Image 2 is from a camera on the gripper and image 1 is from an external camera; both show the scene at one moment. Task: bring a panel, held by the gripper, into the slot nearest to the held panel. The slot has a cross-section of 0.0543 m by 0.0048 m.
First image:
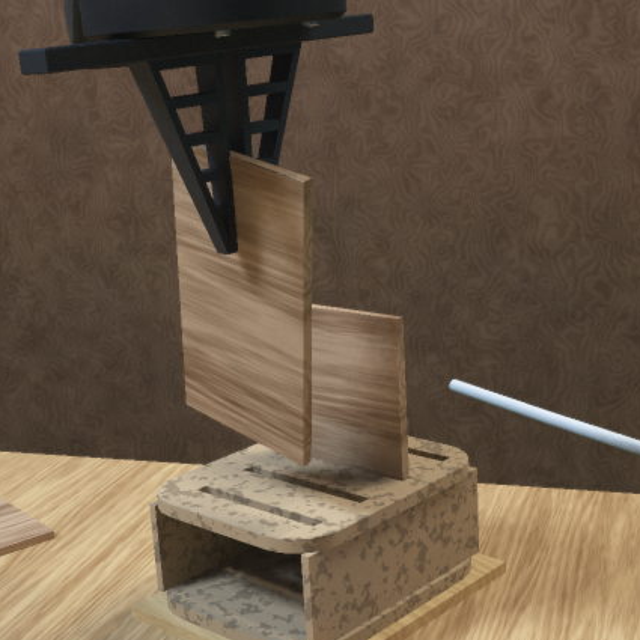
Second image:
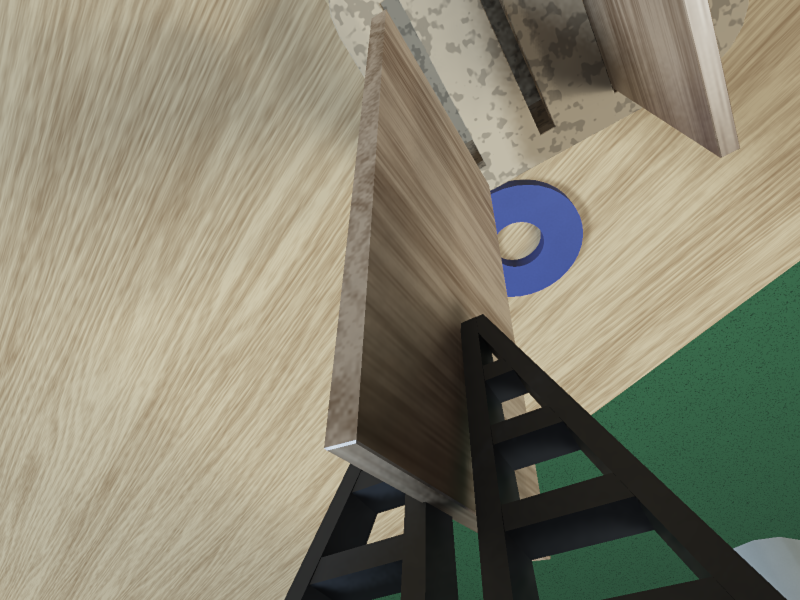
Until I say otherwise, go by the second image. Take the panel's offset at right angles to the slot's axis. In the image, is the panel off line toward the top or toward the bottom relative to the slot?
Toward the top

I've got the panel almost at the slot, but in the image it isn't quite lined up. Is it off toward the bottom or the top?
top

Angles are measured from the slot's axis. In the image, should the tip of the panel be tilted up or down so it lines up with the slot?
down

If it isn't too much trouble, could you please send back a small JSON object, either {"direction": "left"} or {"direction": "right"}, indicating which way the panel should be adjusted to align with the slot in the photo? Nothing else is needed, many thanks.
{"direction": "right"}
